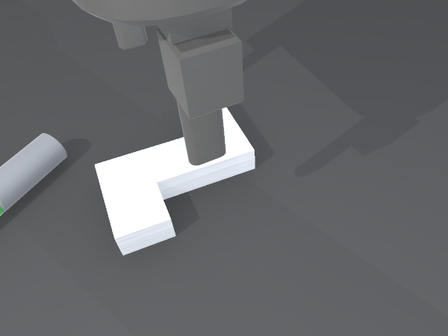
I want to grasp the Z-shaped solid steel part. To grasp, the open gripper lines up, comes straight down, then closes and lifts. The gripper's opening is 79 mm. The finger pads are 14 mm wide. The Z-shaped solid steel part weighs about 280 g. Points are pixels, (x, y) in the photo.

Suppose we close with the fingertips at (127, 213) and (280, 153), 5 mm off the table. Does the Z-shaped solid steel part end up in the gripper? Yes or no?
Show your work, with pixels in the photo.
Way in: a finger hits the Z-shaped solid steel part at (114, 197).
Answer: No
